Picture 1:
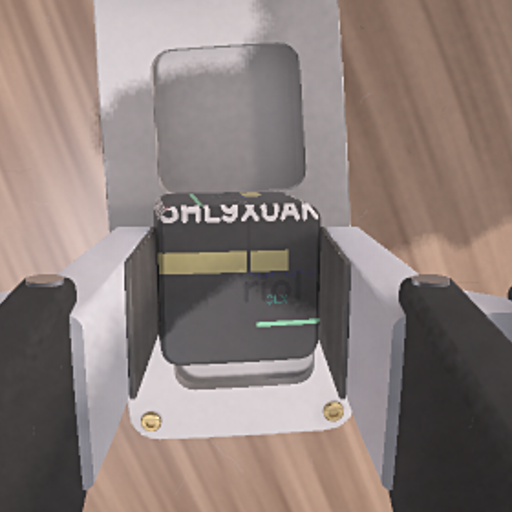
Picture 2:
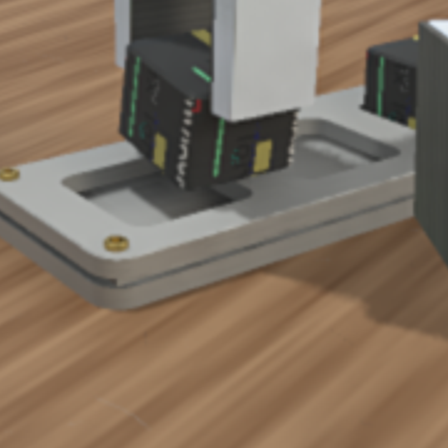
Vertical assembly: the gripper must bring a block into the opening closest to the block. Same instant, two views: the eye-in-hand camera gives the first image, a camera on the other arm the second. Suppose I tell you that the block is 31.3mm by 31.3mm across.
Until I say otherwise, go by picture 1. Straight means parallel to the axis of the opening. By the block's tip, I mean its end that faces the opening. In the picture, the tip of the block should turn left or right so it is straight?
right
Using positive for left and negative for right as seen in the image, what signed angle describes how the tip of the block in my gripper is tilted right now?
9.2°
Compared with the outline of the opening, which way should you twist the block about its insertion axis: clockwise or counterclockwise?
Twist it counterclockwise.
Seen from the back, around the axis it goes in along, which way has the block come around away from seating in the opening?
Clockwise
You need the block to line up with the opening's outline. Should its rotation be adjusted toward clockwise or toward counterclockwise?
It should be adjusted toward counterclockwise.
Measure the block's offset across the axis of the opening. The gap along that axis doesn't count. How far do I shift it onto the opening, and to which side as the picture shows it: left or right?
4 mm to the right
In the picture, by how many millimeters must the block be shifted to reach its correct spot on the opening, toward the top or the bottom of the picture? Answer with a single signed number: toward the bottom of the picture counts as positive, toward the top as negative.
+15 mm
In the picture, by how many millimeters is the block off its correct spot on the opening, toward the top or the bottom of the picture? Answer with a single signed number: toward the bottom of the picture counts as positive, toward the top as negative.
-15 mm
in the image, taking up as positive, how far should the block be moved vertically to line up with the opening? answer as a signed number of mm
-15 mm
